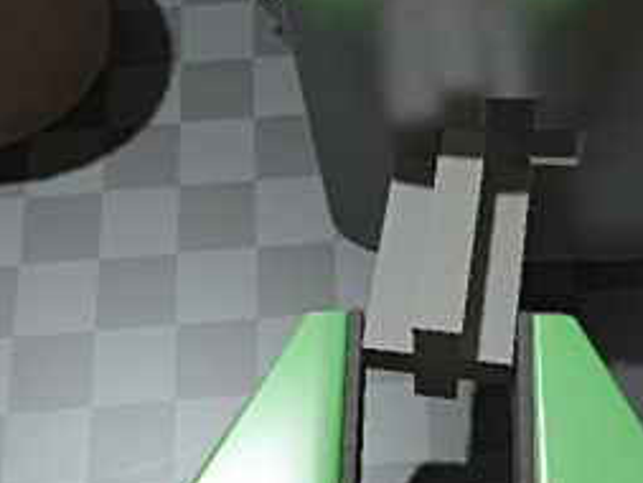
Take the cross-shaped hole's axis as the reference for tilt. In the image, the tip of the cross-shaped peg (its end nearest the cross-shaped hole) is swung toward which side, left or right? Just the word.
right
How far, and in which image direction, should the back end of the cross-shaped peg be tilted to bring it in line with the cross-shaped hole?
5.8° to the right
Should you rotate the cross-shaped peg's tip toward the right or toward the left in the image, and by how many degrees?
Toward the left, 5.8°
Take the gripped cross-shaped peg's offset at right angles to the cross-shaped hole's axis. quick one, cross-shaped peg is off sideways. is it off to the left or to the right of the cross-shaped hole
to the left
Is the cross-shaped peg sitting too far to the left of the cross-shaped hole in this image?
Yes
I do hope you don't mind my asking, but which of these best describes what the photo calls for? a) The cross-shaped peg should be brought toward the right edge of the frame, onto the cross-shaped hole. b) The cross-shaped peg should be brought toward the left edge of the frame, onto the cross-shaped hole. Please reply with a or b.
a
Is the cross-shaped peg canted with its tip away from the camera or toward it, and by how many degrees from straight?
Tip away from the camera, 5.8°
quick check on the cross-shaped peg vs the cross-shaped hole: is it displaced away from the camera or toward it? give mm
away from the camera, 4 mm
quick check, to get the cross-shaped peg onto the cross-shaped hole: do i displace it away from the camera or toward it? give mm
toward the camera, 4 mm
